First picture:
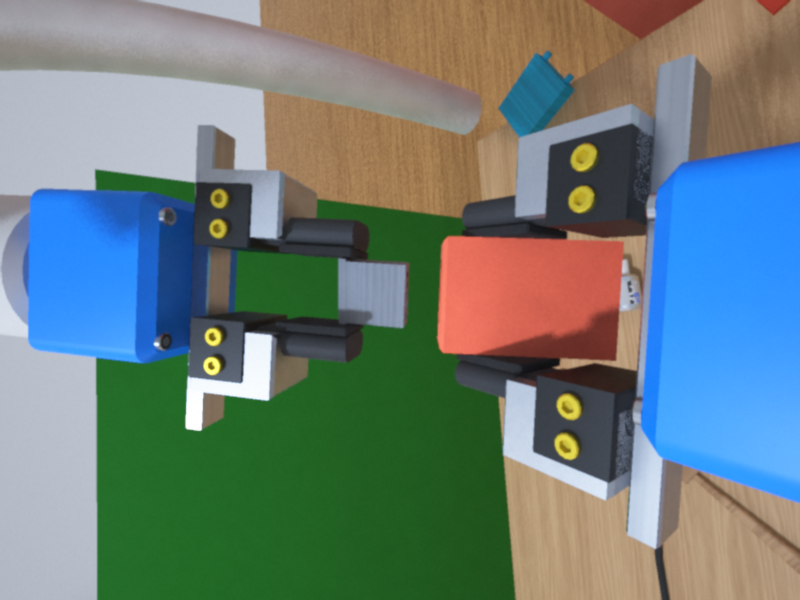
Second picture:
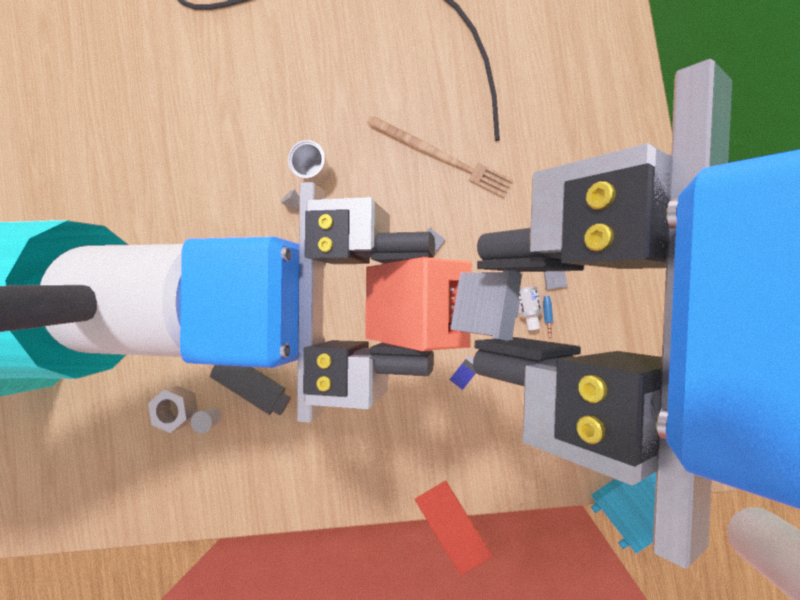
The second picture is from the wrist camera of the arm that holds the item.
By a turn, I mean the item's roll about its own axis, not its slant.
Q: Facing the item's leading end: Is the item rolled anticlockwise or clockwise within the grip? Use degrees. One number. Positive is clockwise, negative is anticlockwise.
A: -11
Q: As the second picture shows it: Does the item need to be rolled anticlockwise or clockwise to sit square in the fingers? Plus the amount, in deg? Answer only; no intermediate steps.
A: Anticlockwise, 11 degrees
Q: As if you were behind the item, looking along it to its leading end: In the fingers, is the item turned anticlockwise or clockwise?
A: Clockwise
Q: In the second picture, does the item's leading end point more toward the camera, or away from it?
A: Away
